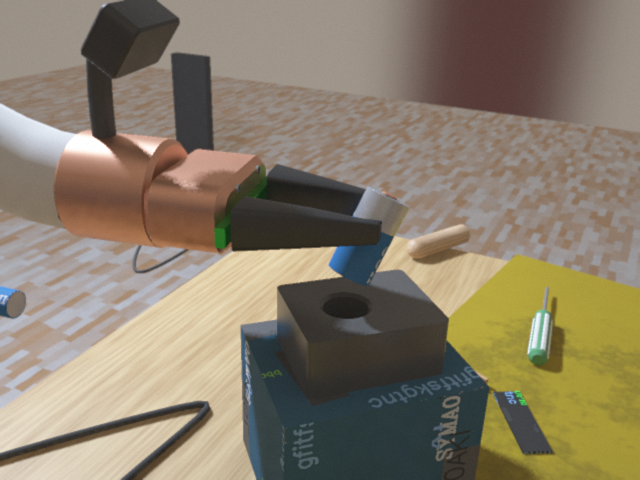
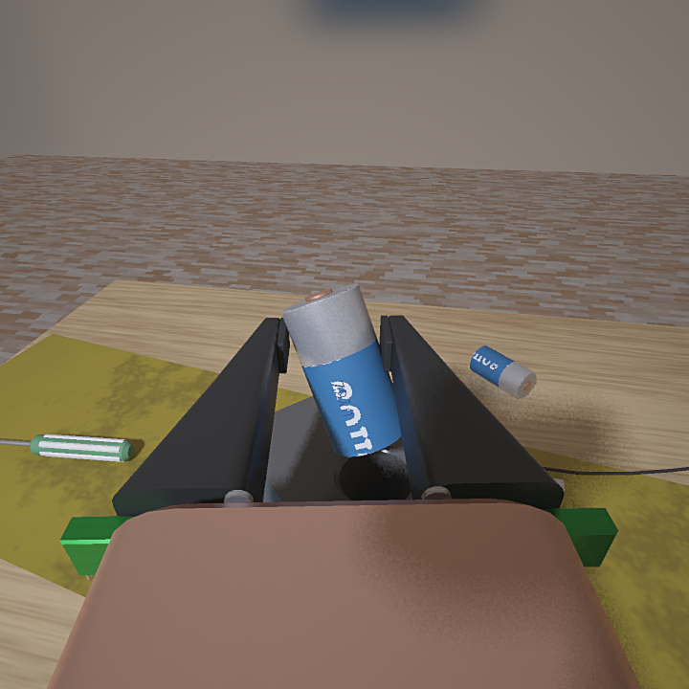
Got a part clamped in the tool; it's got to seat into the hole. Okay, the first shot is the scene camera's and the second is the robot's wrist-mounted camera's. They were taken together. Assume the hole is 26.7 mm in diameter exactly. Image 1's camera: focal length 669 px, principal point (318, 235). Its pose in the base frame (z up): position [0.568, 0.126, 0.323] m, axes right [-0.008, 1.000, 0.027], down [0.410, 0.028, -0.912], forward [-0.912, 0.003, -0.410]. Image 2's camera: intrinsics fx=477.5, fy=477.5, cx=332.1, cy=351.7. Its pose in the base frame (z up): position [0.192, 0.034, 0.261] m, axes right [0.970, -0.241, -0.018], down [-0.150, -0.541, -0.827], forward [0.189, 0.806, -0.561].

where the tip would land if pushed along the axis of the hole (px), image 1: (347, 303)
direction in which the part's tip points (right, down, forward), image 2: [0.34, 0.92, 0.20]
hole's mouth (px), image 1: (345, 305)
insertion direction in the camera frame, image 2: [0.02, 0.83, 0.56]
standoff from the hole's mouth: 18 mm

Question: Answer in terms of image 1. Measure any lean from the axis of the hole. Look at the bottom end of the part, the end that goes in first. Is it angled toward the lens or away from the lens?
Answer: toward

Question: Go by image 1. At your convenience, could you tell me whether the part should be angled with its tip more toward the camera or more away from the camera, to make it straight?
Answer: Away
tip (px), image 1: (348, 275)
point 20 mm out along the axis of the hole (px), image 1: (347, 274)
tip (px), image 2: (370, 437)
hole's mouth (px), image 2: (376, 474)
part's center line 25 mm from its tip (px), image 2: (345, 369)
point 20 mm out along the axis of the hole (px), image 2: (378, 433)
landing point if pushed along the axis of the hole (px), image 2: (368, 474)
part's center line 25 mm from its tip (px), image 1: (368, 236)

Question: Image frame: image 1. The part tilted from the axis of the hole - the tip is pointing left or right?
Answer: left

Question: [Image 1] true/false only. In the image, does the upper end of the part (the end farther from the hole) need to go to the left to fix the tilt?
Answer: true
